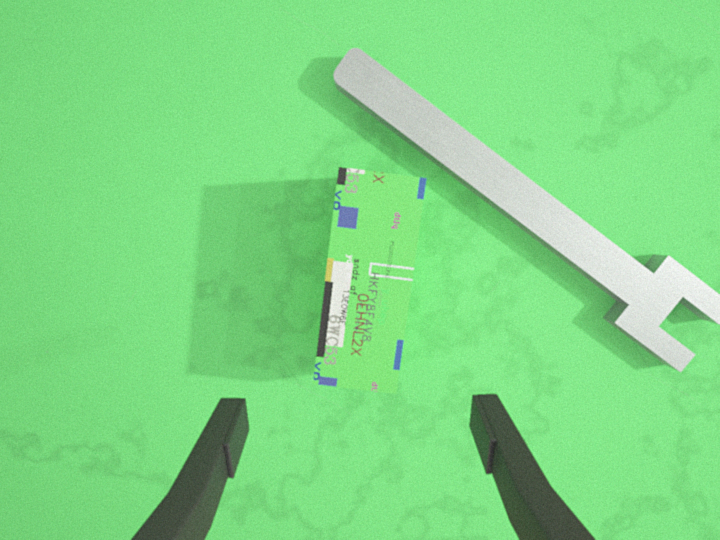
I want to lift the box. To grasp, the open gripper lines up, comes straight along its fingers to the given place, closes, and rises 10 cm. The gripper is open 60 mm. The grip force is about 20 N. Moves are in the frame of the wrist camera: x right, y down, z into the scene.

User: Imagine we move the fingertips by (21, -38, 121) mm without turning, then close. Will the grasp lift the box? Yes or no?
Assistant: No

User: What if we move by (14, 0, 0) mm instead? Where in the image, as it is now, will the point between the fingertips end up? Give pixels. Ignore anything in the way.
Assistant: (412, 411)

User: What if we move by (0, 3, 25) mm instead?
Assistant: (359, 394)

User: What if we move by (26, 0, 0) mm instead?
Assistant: (457, 411)
